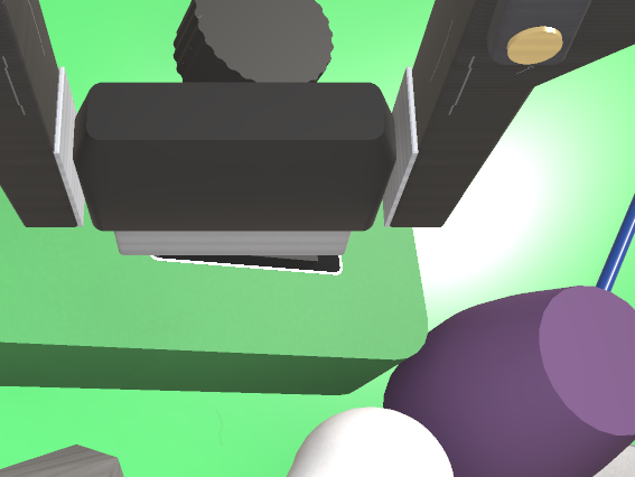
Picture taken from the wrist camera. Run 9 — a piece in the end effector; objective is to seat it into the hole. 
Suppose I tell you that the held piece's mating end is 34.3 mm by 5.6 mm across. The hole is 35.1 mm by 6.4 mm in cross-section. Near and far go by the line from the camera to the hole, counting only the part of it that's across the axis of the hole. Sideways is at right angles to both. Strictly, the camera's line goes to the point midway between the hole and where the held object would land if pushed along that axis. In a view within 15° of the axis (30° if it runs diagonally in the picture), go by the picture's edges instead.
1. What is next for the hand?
Tilt the piece's tail end 15° to the right and 14° away from the viewer, pivoting on its lower end. Twist it 5° anticlockwise, as seen from its tail end. Move the piece 3.0 mm to the right and 10.7 mm away from the viewer. Then slide it straight in.
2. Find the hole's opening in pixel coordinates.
(248, 248)
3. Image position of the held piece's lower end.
(232, 239)
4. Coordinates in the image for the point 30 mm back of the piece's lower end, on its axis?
(234, 132)
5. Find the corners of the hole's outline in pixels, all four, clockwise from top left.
(149, 222), (336, 240), (341, 273), (151, 257)
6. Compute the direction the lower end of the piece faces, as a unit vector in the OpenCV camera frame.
[0.00, 0.32, 0.95]
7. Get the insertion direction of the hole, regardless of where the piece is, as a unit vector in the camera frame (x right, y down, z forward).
[-0.35, 0.33, 0.87]
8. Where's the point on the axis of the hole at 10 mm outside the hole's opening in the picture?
(271, 222)
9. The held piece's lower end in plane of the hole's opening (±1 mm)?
No
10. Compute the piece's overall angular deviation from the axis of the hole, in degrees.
21°
